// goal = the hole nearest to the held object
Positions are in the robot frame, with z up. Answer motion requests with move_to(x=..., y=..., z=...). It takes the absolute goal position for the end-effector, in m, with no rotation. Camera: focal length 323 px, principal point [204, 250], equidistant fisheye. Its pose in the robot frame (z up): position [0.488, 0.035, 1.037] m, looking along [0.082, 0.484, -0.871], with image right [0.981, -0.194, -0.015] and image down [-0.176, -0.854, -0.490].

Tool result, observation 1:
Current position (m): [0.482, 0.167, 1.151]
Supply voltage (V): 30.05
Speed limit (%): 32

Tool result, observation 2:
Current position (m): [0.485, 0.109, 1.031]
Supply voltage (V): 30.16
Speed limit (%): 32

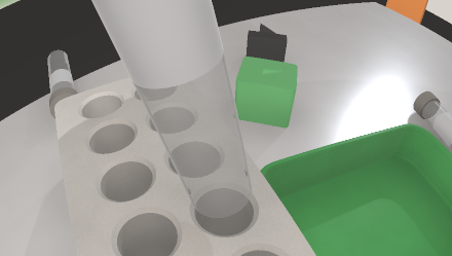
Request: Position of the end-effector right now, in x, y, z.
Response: [0.485, 0.109, 1.031]

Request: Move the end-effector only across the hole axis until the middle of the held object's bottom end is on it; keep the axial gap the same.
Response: move_to(x=0.487, y=0.110, z=1.031)

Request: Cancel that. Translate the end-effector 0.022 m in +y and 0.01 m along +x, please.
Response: move_to(x=0.495, y=0.131, z=1.031)

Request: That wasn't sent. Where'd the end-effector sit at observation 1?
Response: [0.482, 0.167, 1.151]
